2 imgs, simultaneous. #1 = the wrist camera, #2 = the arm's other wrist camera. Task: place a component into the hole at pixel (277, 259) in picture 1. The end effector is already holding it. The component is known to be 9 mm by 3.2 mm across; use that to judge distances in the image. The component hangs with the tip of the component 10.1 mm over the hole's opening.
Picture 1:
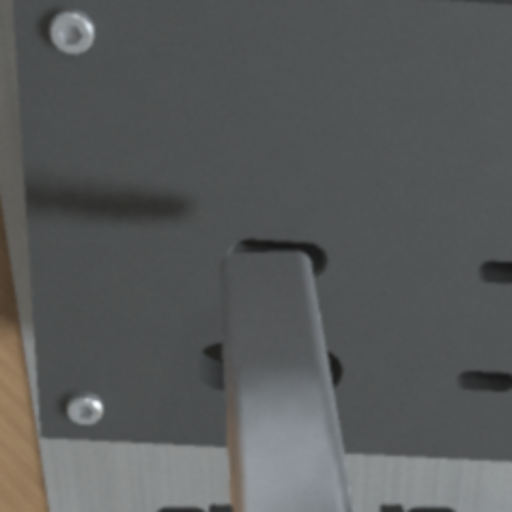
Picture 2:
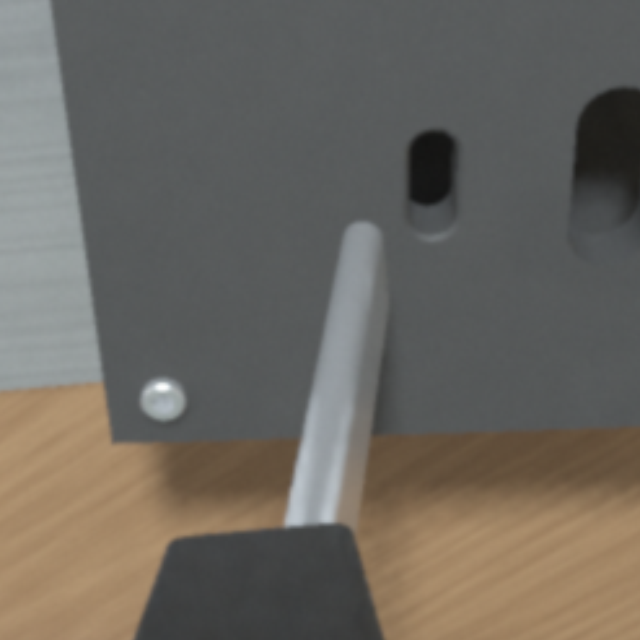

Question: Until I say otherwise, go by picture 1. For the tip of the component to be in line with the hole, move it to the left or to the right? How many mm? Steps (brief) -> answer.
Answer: Leading end at (264, 263), hole at (277, 259)
Gap along the axis ≈ 10.1 mm
Pushed straight in, it lands at (266, 210)
Its miss has a component of 12.3 px to the left
Scale that way ≈ 9.42 px/mm
Offset = 12.3 / 9.42 = 1.3 mm
Answer: Right, 1.3 mm

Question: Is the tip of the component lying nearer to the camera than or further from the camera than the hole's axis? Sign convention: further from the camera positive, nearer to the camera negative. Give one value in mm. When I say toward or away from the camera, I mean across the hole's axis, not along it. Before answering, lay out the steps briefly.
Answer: Picture 1: leading end at (264, 263), hole at (277, 259)
Picture 2: leading end at (366, 268), hole at (433, 186)
Let g be the gap along the axis, d the offset away from picture 1's camera, and s the offset to the right in picture 1
s ≈ -1.3 mm
In picture 1 it looks 0.5 mm out along the axis: 0.56 g + 0.83 d + 0.01 s = 0.5
In picture 2 it looks -6.2 mm across the axis (right is positive): 1.0 d + 0.1 s = -6.2
Solving: g = 9.9 mm, d = -6.1 mm
Answer: -6.1

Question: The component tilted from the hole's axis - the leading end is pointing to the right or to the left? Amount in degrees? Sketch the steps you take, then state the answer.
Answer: Leading end at (264, 263)
30 mm back along its center line: (283, 435)
If it were straight, that would be at (259, 471)
The difference has a component of 23.5 px to the right
At about 12.52 px/mm, that's 23.5 / 12.52 = 1.9 mm
Its back end leans asin(1.9 / 30) = 4° that way, so its leading end points to the left
Answer: Left, 4 deg

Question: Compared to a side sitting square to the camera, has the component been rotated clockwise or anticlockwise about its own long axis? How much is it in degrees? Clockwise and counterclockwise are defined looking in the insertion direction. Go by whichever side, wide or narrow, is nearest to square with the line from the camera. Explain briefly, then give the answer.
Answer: Across its leading end, its midline runs from (225, 265) to (303, 262)
Square to the camera, that would run from (226, 268) to (303, 259)
So it's rolled about 4° clockwise
Answer: Clockwise, 4 deg

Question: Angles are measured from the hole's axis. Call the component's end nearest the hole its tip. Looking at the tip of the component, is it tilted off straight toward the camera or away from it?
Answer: Away

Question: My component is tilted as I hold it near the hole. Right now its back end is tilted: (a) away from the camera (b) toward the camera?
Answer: b
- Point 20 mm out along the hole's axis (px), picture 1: (276, 375)
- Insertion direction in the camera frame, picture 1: [-0.01, -0.62, 0.78]
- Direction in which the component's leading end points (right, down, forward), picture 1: [-0.08, -0.52, 0.85]
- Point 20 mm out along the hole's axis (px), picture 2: (453, 318)
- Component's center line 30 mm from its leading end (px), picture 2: (328, 493)
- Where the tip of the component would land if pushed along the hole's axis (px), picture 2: (362, 205)

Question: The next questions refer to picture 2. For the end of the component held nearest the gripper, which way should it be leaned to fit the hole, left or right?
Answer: right

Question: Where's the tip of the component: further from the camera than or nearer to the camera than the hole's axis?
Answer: Further

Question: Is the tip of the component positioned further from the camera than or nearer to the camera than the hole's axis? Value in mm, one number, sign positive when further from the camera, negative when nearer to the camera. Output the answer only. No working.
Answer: 1.0
